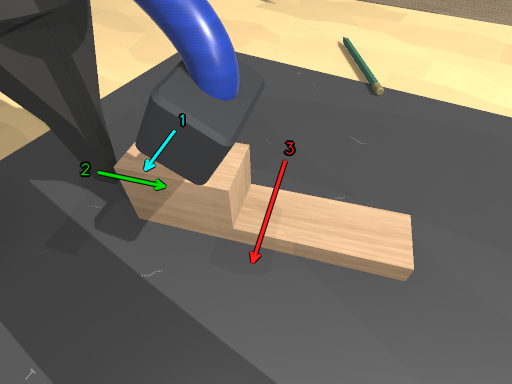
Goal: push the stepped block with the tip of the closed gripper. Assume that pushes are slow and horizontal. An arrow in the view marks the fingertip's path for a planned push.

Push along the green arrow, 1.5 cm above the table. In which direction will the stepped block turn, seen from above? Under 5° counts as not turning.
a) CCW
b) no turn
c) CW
b
